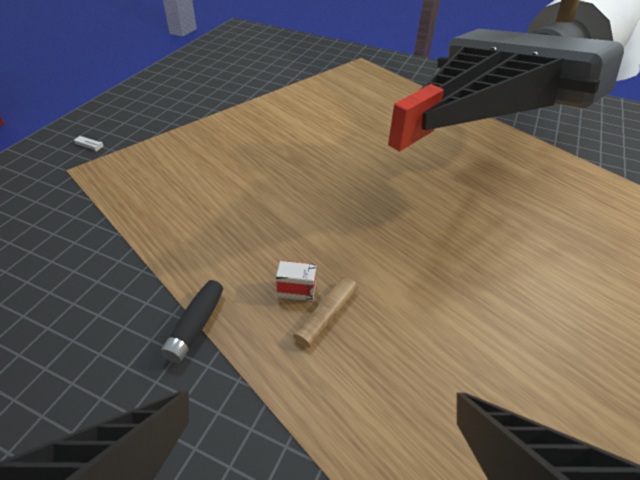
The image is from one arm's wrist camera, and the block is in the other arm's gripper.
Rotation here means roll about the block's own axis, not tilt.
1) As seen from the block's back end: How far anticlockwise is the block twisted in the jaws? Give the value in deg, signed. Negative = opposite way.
+13
